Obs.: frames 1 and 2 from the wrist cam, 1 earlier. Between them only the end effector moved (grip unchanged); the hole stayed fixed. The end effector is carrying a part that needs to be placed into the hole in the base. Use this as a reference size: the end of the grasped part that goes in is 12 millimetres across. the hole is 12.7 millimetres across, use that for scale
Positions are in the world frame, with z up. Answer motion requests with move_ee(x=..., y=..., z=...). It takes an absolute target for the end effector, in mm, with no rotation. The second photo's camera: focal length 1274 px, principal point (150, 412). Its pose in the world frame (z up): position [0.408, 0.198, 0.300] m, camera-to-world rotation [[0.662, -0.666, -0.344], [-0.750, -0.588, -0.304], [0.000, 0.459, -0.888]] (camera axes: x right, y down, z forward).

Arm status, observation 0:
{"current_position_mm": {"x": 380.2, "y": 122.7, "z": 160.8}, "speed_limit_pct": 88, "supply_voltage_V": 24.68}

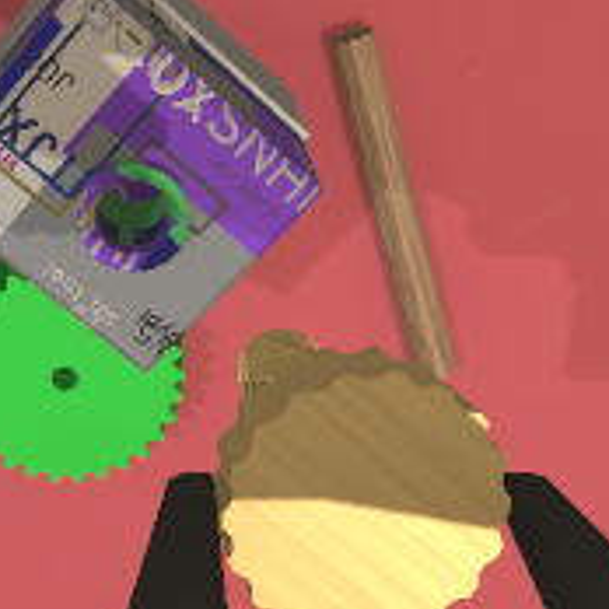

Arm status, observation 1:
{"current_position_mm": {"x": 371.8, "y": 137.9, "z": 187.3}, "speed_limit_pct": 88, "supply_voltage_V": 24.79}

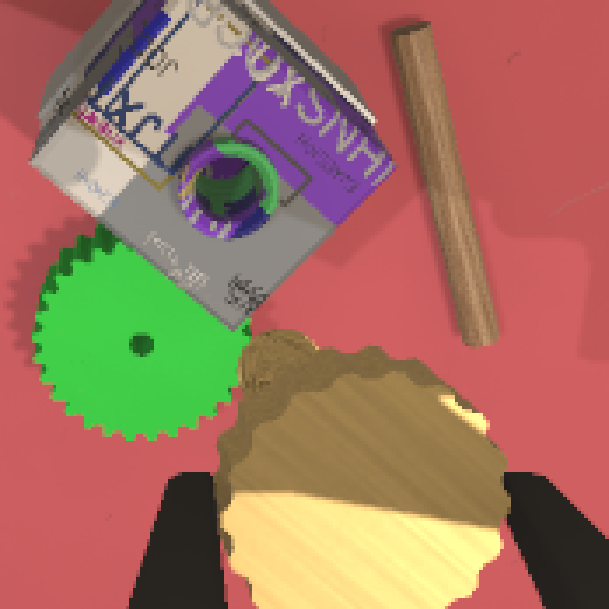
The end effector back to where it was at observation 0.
move_ee(x=380.2, y=122.7, z=160.8)
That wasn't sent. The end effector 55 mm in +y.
move_ee(x=371.8, y=192.9, z=187.3)
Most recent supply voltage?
24.79 V
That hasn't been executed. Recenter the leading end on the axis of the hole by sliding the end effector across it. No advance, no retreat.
move_ee(x=372.4, y=142.7, z=187.3)
